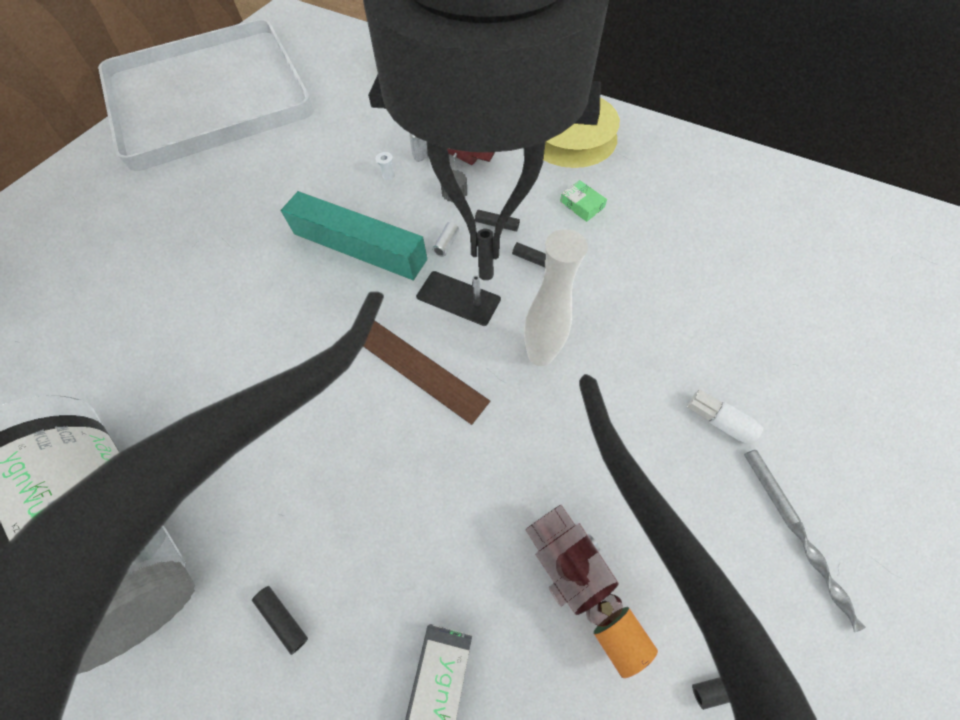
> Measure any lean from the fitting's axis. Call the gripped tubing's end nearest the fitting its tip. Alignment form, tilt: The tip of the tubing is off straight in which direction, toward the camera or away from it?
The tip is off straight by 6.0° toward the camera.

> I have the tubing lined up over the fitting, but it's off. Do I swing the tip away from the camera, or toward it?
Away from the camera.

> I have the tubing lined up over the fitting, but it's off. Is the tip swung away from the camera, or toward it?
Toward the camera.

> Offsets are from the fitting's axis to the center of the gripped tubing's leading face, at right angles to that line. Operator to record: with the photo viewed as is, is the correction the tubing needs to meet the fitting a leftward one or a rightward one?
Leftward

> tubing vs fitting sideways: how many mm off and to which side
6.7 mm, right

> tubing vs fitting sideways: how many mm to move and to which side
6.7 mm, left
